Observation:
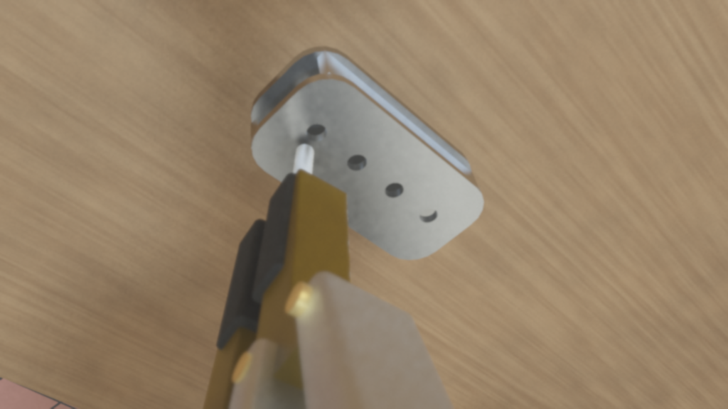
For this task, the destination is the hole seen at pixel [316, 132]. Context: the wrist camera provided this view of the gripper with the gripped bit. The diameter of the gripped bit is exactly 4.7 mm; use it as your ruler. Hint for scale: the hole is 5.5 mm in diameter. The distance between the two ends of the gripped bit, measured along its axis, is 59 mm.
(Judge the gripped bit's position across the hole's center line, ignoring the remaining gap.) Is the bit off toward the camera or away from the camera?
away from the camera
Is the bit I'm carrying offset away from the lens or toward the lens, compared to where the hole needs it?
It's offset away from the lens.
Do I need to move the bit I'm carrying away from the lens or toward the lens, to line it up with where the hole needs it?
I need to move it toward the lens.
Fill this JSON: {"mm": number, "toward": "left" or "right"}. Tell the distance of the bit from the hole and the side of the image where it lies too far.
{"mm": 3.7, "toward": "left"}
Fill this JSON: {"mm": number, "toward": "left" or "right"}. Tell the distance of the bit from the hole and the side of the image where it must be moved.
{"mm": 3.7, "toward": "right"}
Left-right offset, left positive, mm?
3.7 mm
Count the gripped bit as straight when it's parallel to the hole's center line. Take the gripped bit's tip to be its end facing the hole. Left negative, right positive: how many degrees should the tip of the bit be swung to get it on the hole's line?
-6°
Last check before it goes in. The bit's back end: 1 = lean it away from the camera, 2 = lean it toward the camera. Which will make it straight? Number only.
1
